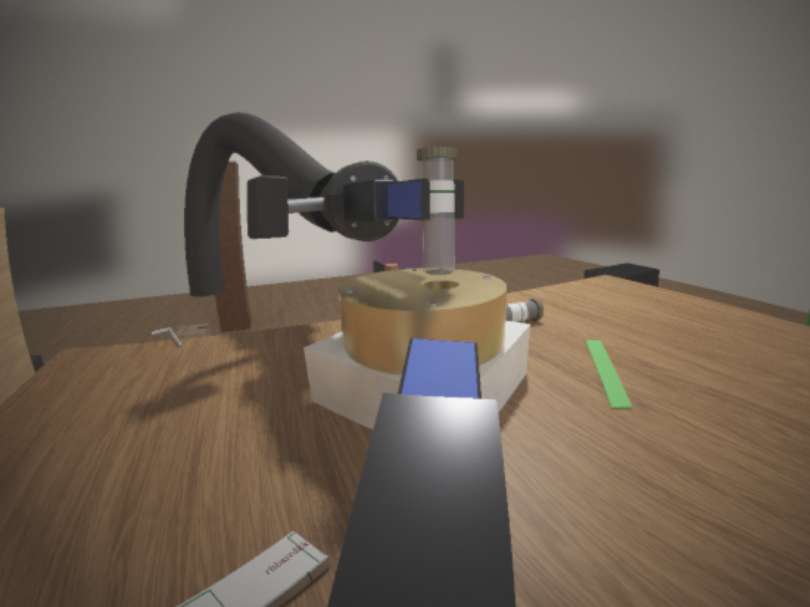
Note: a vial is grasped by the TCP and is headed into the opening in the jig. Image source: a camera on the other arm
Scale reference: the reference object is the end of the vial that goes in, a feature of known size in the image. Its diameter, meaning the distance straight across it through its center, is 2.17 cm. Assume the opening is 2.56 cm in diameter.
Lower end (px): (439, 271)
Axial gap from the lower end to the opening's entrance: 8.8 mm
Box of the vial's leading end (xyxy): [425, 269, 453, 274]
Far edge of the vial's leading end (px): (439, 269)
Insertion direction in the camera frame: [0.02, 0.98, 0.19]
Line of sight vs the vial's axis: 78°
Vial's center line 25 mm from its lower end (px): (438, 235)
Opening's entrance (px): (440, 284)
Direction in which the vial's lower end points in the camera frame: [0.02, 0.98, 0.19]
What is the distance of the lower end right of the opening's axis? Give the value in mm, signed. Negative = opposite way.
-1.2
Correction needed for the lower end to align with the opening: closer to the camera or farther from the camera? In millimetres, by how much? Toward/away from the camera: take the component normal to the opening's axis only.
Hard to tell from this view: probably between 5.0 mm closer and 13.0 mm farther. I'd look again from closer, or from another side.
